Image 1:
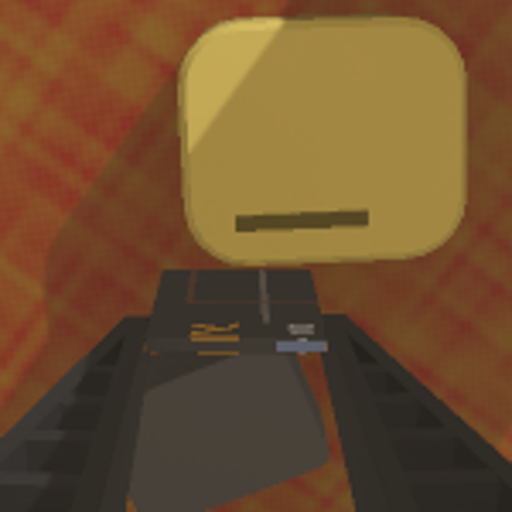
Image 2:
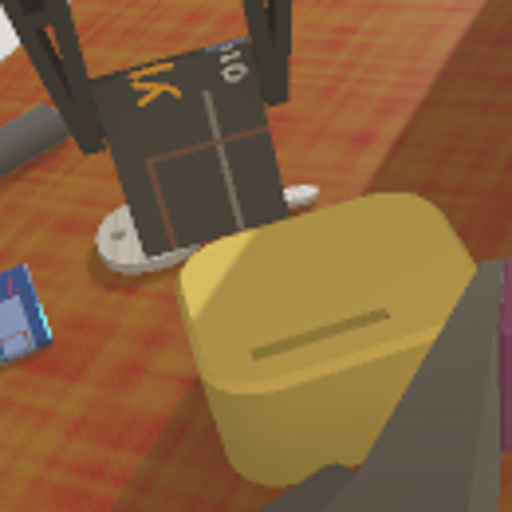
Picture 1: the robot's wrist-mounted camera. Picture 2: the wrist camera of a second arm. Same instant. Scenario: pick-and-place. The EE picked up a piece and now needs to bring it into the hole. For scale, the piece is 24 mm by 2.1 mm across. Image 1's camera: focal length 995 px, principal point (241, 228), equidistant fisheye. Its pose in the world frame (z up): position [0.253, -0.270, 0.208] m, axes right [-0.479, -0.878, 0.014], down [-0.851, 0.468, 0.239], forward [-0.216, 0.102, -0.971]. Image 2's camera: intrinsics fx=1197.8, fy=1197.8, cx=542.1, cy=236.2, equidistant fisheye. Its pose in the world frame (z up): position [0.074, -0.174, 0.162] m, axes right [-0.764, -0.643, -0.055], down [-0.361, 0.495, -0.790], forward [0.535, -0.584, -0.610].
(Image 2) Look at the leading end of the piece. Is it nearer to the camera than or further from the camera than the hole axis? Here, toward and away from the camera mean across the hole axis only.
Nearer

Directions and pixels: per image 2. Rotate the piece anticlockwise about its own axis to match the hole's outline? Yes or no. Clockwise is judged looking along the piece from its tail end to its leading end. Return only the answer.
Yes

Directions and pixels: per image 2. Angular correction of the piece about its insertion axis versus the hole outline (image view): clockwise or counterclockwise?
counterclockwise

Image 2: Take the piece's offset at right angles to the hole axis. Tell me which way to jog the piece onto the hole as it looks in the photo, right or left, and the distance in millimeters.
Right, 12.6 millimeters

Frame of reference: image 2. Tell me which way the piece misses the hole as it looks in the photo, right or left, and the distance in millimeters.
Left, 12.6 millimeters

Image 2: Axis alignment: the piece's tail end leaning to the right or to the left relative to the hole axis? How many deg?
Left, 1 degree
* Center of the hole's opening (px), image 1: (302, 220)
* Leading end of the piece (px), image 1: (236, 275)
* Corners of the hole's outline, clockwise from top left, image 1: (235, 215), (368, 209), (368, 226), (236, 232)
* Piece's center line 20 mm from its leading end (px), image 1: (236, 316)
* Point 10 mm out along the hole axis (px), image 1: (306, 233)
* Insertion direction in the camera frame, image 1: [-0.01, -0.24, 0.97]
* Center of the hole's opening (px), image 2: (319, 334)
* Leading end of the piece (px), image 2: (217, 235)
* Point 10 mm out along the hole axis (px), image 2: (309, 290)
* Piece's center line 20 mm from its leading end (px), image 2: (187, 129)
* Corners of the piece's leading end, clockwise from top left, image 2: (144, 252), (288, 211), (290, 218), (145, 260)
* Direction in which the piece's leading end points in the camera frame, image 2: [0.07, 0.79, 0.61]
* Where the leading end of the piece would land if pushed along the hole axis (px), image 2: (252, 363)
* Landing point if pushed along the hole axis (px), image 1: (235, 234)
